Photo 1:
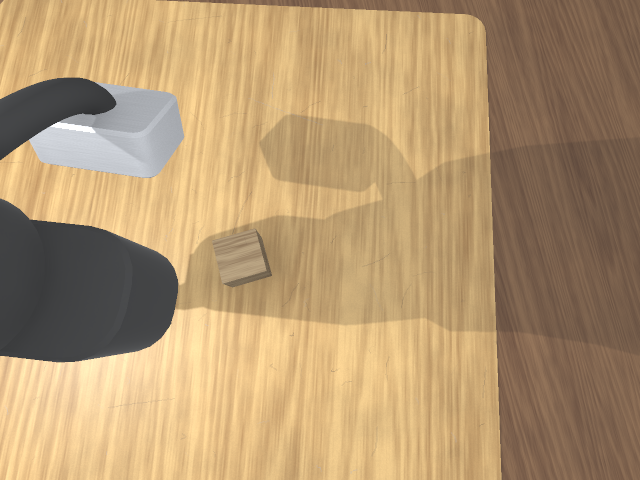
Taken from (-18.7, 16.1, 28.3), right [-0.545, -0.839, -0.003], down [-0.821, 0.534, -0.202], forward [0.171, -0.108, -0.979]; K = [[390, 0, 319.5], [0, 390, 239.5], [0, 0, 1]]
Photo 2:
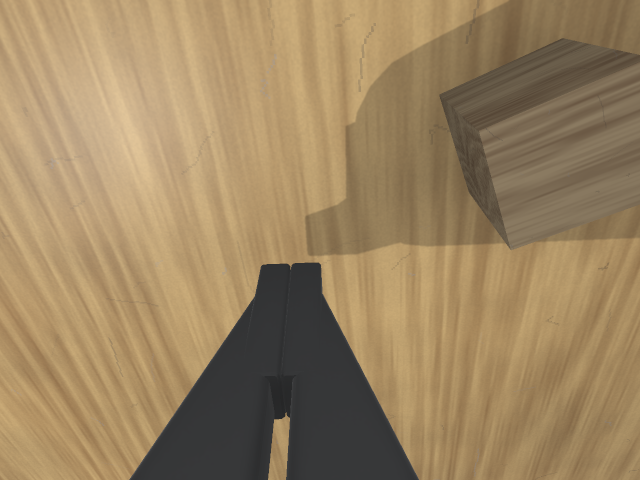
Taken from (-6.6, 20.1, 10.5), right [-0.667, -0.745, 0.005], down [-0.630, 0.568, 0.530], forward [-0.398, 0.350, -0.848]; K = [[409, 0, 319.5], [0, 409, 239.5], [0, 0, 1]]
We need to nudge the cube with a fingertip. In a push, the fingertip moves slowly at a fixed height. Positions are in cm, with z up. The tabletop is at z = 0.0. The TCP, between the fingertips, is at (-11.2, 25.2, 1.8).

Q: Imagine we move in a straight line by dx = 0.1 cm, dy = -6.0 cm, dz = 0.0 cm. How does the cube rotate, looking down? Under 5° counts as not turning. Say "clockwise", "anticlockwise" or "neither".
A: clockwise

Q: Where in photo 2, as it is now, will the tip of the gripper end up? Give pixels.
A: (489, 135)

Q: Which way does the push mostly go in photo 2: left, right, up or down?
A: right

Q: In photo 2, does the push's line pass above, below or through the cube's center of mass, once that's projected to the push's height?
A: Above it
